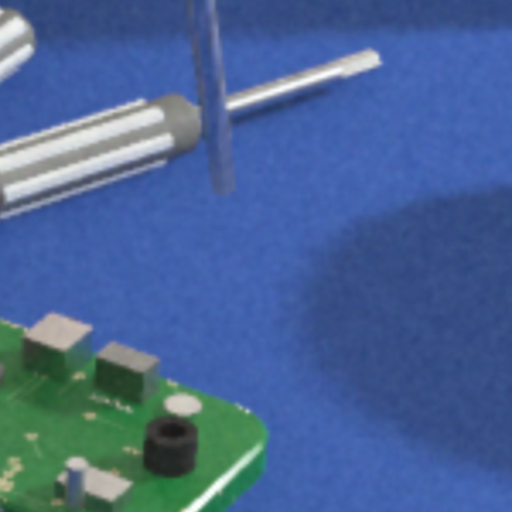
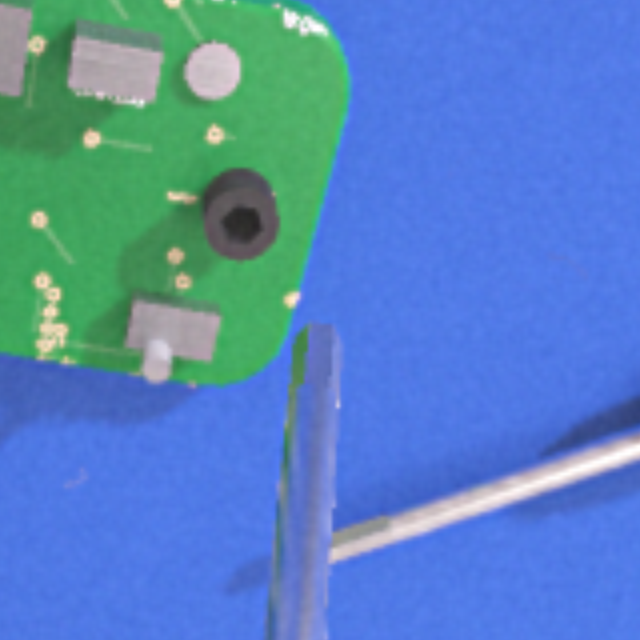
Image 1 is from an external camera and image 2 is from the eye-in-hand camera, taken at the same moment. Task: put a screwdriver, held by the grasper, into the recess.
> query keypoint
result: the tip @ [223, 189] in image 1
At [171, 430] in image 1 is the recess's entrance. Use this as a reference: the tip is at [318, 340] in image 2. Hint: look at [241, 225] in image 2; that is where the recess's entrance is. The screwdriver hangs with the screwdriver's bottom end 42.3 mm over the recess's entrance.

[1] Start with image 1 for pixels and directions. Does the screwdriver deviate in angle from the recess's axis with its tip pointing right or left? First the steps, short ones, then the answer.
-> Tip at [223, 189]
30 mm back along its center line: [202, 24]
If it were straight, that would be at [235, 18]
The difference has a component of 31.9 px left
At about 6.57 px/mm, that's 31.9 / 6.57 = 4.9 mm
Its back end leans asin(4.9 / 30) = 9° that way, so its tip points right
=> Right
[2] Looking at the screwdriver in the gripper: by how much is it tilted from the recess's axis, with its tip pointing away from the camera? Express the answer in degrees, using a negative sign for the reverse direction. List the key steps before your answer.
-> If it were straight, the screwdriver would be seen about 61° from end-on
It's seen about 58° from end-on
Its back end leans 61 - 58 = 3° toward the camera, so its tip points away from the camera
=> 3
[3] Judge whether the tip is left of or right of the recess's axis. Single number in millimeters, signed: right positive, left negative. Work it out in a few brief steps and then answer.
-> Tip at [223, 189], recess at [171, 430]
Gap along the axis ≈ 42.3 mm
Pushed straight in, it lands at [209, 414]
Its miss has a component of 36.6 px right
Scale that way ≈ 6.14 px/mm
Offset = 36.6 / 6.14 = 6.0 mm
=> 6.0
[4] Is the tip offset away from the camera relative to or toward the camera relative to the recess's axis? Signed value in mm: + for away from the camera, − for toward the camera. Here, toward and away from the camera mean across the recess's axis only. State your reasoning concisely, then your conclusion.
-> Image 1: tip at [223, 189], recess at [171, 430]
Image 2: tip at [318, 340], recess at [241, 225]
Let g be the gap along the axis, d the offset away from image 1's camera, and s the offset to the right in image 1
s ≈ 6.0 mm
In image 1 it looks 38.3 mm out along the axis: 0.83 g + 0.55 d = 38.3
In image 2 it looks 11.0 mm out along the axis: 0.39 g - 0.91 d - 0.12 s = 11.0
Solving: g = 42.6 mm, d = 5.4 mm
=> 5.4
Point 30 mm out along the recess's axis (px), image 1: [180, 272]
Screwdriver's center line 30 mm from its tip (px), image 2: [300, 558]
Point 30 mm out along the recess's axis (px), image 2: [260, 347]
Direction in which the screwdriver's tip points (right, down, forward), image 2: [0.12, -0.69, 0.71]
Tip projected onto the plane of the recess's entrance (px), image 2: [280, 165]
